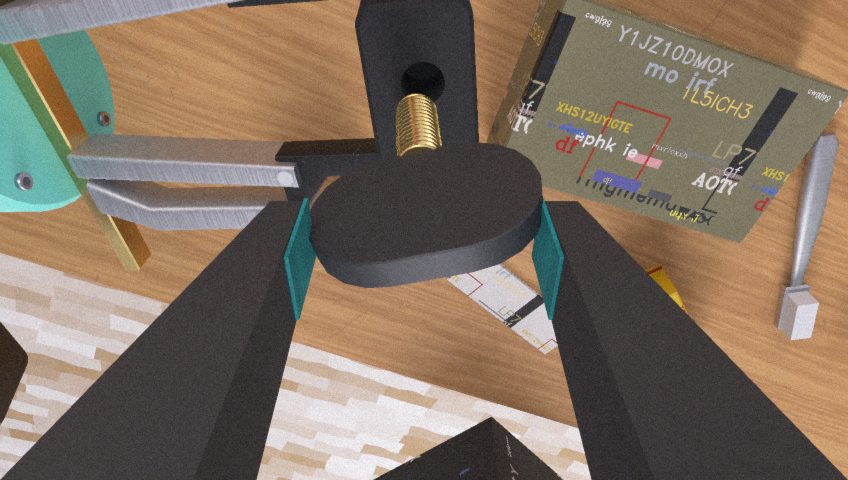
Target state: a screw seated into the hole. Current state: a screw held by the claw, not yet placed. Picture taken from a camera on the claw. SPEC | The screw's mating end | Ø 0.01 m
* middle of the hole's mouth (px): (422, 83)
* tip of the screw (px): (416, 111)
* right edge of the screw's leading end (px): (436, 110)
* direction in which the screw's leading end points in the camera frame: [-0.05, -0.67, 0.74]
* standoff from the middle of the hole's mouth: 2.7 mm
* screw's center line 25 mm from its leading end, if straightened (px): (417, 164)
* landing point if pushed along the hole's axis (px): (416, 106)

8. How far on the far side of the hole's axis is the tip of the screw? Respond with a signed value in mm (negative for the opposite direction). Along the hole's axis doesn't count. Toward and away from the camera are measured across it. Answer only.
5.7

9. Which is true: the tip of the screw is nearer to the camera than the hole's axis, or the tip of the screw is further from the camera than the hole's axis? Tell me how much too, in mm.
further, 5.7 mm

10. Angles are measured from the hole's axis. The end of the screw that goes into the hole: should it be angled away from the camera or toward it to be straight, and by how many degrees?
Away from the camera, 4°

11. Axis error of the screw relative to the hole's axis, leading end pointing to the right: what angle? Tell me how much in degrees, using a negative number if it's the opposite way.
-2

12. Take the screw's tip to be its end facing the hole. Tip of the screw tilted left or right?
Left
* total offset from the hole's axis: 6.0 mm
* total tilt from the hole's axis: 5 deg
